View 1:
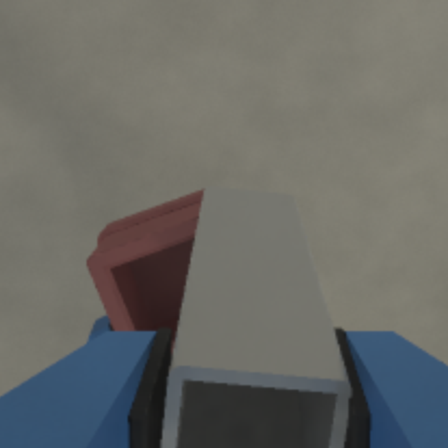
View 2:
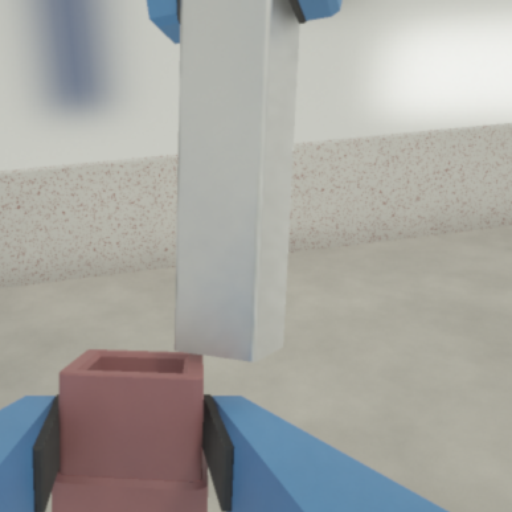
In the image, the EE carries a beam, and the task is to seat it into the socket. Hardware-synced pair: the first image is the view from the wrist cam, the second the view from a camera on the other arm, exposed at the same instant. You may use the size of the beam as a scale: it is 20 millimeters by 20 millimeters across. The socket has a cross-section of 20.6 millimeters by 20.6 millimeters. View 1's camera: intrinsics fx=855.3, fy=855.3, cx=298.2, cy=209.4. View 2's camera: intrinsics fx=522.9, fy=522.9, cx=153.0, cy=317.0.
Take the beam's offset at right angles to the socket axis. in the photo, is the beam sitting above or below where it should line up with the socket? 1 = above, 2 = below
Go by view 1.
1
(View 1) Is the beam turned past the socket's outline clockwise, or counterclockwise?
clockwise
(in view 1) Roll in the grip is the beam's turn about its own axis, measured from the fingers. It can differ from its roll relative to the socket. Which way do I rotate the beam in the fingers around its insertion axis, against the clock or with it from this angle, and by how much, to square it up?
Against the clock, 6°
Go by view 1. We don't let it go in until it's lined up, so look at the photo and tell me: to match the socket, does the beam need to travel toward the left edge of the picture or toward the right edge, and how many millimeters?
Toward the left edge, 17.0 mm
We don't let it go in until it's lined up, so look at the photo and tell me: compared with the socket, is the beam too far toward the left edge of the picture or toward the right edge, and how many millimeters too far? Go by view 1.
Toward the right edge, 17.0 mm
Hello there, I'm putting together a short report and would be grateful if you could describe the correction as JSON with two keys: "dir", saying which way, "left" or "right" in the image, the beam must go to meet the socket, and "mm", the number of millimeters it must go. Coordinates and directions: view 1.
{"dir": "left", "mm": 17.0}
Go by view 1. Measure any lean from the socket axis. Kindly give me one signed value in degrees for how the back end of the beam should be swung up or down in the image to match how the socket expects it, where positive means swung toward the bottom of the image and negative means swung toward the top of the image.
-3°
